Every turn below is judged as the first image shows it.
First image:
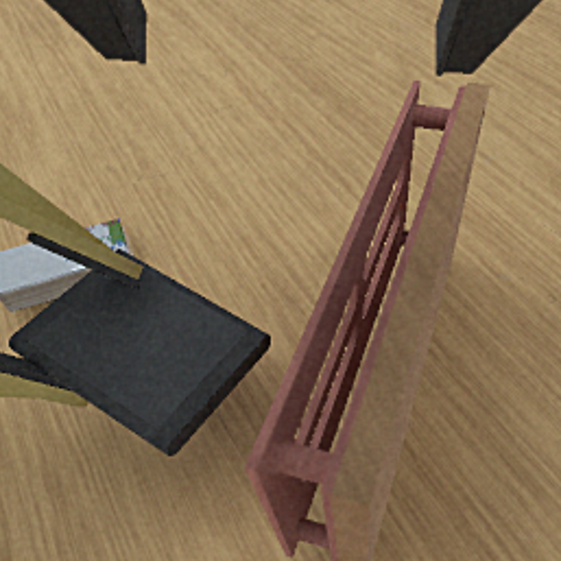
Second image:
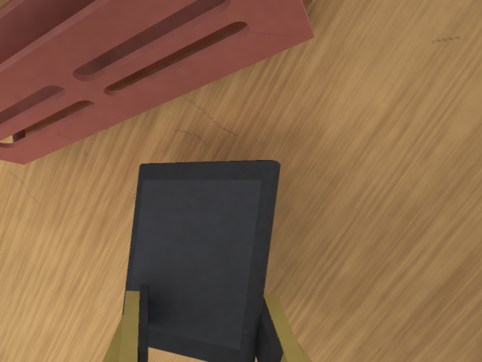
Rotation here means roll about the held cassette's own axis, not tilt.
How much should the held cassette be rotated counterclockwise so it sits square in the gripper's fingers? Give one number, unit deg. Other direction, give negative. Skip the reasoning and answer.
+31
